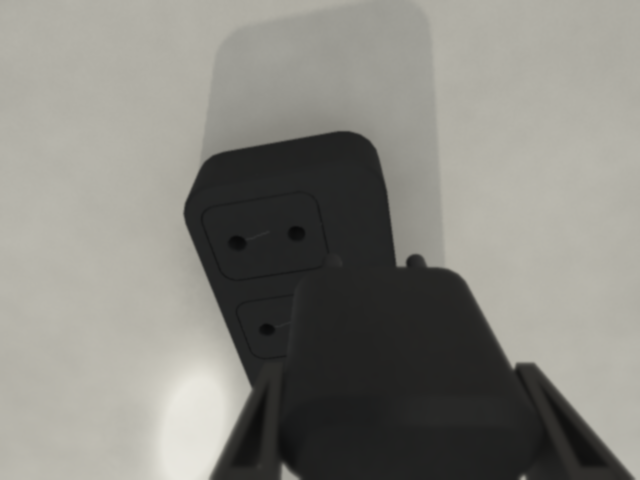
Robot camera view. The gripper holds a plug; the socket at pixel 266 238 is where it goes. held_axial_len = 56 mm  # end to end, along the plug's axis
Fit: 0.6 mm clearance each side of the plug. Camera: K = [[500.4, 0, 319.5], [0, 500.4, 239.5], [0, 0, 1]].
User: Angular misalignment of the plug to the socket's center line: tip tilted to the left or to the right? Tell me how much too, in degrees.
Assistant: 1° right
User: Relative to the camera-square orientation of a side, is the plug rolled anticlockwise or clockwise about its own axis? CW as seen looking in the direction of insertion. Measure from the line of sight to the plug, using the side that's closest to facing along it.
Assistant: Clockwise
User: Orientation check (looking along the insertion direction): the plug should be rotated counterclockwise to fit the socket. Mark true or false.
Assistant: True
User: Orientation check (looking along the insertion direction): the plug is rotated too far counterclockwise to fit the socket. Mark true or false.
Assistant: False
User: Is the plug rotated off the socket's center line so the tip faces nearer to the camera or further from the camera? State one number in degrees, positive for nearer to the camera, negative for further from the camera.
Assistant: -11
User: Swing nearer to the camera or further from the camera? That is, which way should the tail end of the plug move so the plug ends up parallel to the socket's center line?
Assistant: Further
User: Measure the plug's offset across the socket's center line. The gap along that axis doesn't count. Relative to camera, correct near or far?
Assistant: Far
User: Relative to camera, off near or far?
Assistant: Near
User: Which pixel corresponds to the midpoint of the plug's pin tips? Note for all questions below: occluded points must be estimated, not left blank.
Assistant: [373, 261]
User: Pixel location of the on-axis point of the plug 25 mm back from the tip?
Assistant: [385, 321]
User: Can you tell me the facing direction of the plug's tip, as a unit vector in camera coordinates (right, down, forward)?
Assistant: [0.01, -0.40, 0.92]
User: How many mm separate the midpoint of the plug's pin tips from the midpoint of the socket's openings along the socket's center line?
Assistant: 38 mm
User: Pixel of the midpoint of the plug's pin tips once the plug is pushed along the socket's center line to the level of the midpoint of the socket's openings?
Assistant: [361, 183]
